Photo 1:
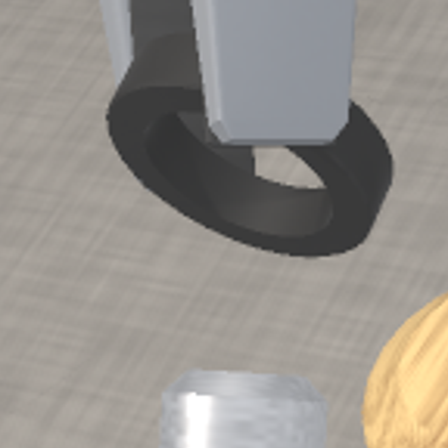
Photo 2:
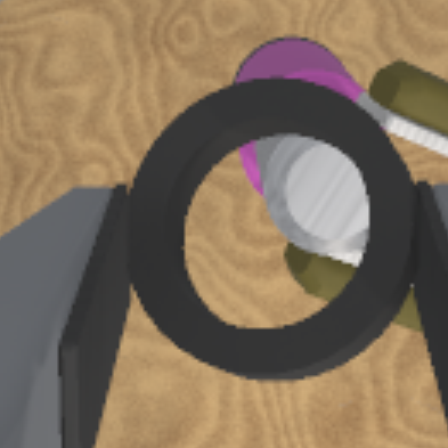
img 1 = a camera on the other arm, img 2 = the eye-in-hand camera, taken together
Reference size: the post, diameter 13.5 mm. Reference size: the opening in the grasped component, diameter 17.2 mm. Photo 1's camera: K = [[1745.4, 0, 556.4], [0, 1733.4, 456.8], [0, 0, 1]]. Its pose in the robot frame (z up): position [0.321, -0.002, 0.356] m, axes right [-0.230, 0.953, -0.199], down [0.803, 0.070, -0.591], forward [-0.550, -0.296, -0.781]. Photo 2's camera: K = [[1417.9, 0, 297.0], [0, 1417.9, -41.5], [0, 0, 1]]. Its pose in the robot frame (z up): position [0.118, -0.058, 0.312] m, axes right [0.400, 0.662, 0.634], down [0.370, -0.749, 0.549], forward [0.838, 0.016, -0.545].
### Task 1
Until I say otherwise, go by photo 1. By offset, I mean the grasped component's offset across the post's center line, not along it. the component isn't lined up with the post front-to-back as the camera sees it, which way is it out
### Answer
back, away from the camera
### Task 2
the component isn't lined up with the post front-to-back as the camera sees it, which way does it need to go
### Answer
forward, toward the camera
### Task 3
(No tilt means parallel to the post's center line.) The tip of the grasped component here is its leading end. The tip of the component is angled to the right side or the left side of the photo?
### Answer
It is angled to the left side.
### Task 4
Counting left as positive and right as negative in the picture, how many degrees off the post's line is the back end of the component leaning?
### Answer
-19°
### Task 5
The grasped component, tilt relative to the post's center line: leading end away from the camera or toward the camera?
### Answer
toward
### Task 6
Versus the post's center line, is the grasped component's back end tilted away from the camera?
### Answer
yes
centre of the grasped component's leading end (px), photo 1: [238, 177]
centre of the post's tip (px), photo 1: [247, 372]
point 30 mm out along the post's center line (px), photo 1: [268, 10]
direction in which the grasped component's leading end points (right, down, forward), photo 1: [-0.31, 0.86, -0.40]
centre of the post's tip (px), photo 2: [334, 190]
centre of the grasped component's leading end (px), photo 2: [281, 233]
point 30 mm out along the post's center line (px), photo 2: [370, 270]
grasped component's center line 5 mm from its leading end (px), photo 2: [266, 221]
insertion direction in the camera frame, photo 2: [-0.07, -0.04, 1.00]
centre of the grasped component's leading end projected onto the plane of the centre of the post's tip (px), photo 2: [271, 193]
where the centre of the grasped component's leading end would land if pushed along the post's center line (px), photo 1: [227, 371]
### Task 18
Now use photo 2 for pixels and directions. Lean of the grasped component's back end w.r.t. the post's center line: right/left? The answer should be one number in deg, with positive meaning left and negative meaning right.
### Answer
17
